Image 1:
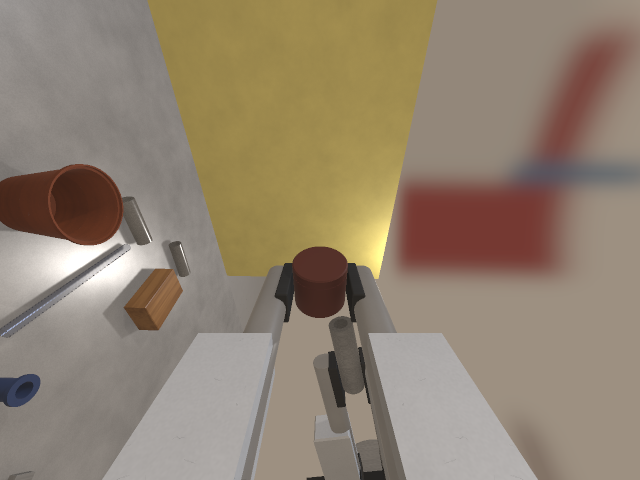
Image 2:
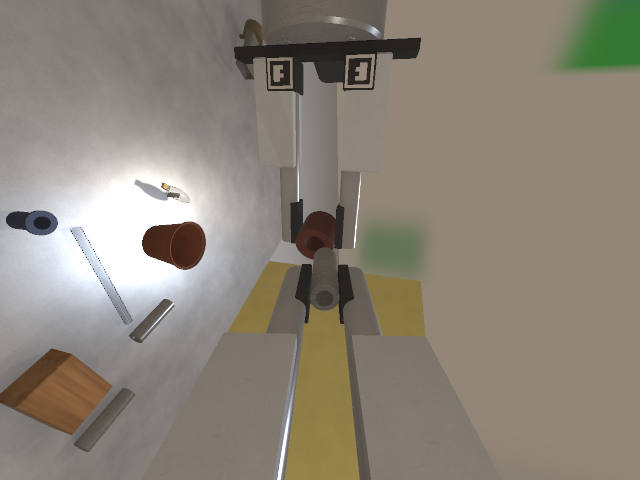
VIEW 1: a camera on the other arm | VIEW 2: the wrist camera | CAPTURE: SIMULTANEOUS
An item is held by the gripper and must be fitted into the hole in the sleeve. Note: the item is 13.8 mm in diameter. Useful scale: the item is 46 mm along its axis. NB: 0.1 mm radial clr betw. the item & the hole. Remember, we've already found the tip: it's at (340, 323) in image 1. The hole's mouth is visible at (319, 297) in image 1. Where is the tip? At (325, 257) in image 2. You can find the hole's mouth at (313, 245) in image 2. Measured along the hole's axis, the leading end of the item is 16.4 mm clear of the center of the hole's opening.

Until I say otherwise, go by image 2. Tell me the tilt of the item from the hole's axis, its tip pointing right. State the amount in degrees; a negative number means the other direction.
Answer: -6

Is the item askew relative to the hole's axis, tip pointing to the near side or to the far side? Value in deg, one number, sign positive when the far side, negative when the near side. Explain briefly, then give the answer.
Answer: If it were straight, the item would be seen about 43° from end-on
It's seen about 24° from end-on
Its rear end leans 43 - 24 = 19° to the near side, so its tip points to the far side
So: 19

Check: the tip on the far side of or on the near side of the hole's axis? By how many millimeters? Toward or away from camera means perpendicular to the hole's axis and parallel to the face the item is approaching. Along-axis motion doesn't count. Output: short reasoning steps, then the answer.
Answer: Image 2: tip at (325, 257), hole at (313, 245)
Image 1: tip at (340, 323), hole at (319, 297)
Let g be the gap along the axis, d the offset away from image 2's camera, and s the offset to the right in image 2
s ≈ 9.7 mm
In image 2 it looks 4.5 mm out along the axis: 0.65 g + 0.75 d - 0.03 s = 4.5
In image 1 it looks 14.5 mm out along the axis: 0.67 g - 0.71 d - 0.22 s = 14.5
Solving: g = 16.5 mm, d = -7.9 mm
So: 7.9 mm to the near side

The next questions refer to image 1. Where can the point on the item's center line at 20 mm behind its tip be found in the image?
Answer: (346, 351)

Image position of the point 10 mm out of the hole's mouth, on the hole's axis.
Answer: (319, 309)

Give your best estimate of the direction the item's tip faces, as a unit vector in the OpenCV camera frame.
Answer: [-0.20, -0.93, -0.30]

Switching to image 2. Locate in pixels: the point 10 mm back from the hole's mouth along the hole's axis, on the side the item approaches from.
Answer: (310, 254)

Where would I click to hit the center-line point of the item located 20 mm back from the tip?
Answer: (324, 272)

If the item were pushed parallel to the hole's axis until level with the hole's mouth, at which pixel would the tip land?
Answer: (330, 241)

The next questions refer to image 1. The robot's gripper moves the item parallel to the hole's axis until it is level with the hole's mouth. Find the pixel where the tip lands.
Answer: (342, 304)
